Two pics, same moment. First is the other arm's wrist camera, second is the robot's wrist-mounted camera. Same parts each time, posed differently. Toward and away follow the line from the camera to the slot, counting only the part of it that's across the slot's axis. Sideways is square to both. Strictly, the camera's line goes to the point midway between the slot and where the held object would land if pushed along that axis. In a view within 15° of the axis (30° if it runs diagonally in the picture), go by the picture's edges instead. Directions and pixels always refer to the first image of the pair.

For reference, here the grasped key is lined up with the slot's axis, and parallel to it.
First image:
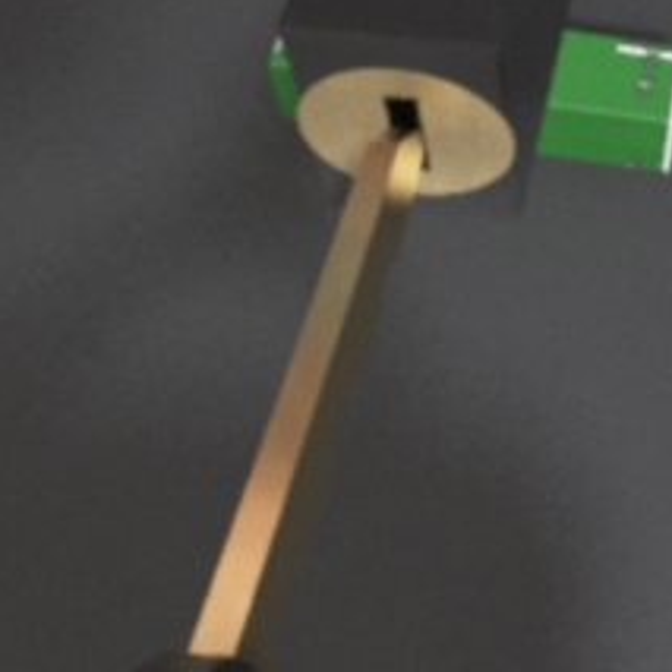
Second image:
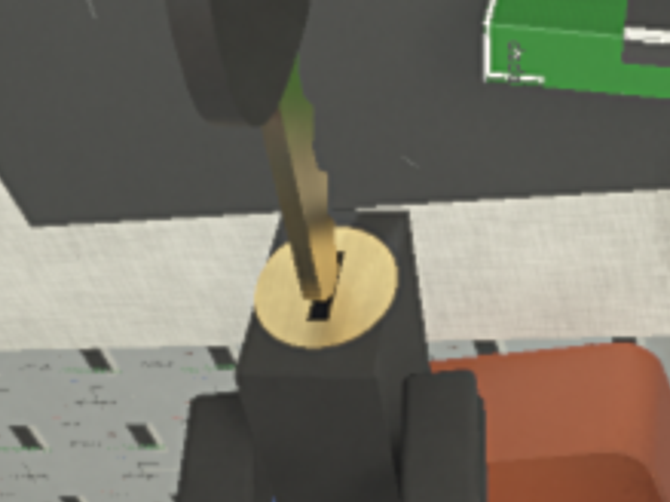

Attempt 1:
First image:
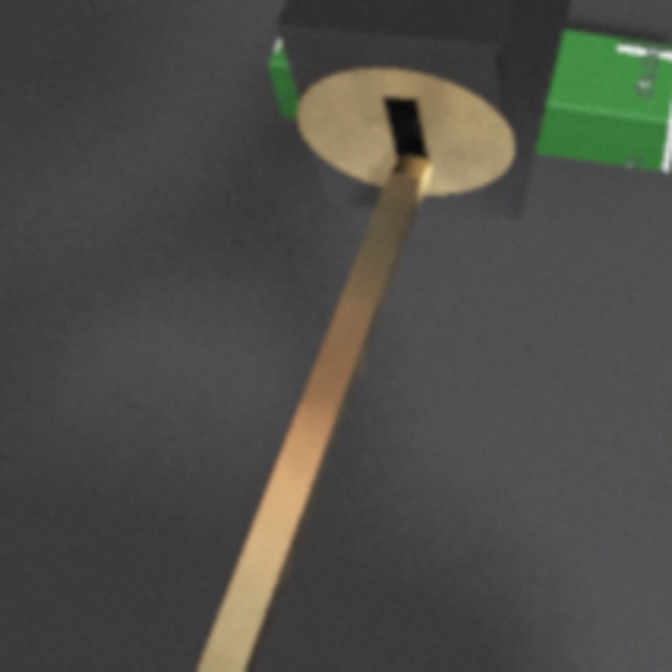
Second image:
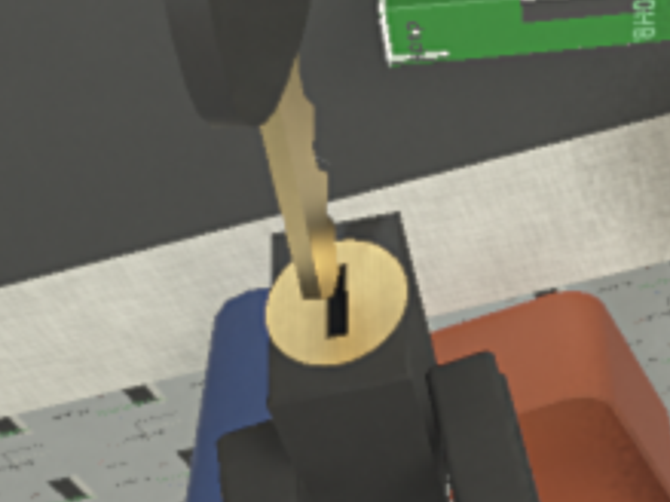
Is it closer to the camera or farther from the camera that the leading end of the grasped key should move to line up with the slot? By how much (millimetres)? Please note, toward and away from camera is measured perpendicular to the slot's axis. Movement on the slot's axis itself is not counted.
0.9 mm closer
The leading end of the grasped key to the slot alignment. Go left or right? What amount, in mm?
1.1 mm left
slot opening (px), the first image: (407, 134)
